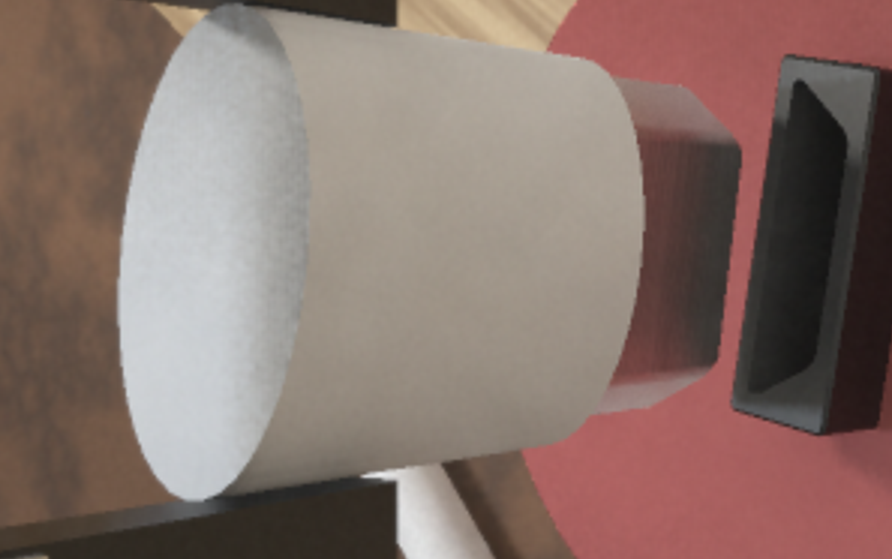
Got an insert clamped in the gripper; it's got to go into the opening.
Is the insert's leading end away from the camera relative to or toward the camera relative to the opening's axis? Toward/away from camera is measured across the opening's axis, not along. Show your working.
Tip at [700, 251], opening at [800, 243]
Gap along the axis ≈ 6.5 mm
Pushed straight in, it lands at [745, 251]
Its miss has a component of 55.4 px away from the camera
Scale that way ≈ 8.76 px/mm
Offset = 55.4 / 8.76 = 6.3 mm
Final answer: Away
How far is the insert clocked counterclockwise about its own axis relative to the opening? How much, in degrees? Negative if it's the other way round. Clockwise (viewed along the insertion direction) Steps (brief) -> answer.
Across its tip, its midline runs from [682, 398] to [717, 104]
Matched to the opening, that would run from [676, 396] to [723, 105]
So it's rolled about 3° counterclockwise
Final answer: 3
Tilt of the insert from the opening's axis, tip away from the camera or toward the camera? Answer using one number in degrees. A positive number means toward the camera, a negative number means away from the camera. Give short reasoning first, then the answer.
Tip at [700, 251]
50 mm back along its center line: [307, 252]
If it were straight, that would be at [223, 251]
The difference has a component of 76.1 px toward the camera
At about 9.64 px/mm, that's 76.1 / 9.64 = 7.9 mm
Its tail end leans asin(7.9 / 50) = 9° that way, so its tip points away from the camera
Final answer: -9
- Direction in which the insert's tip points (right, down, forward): [0.44, 0.01, 0.90]
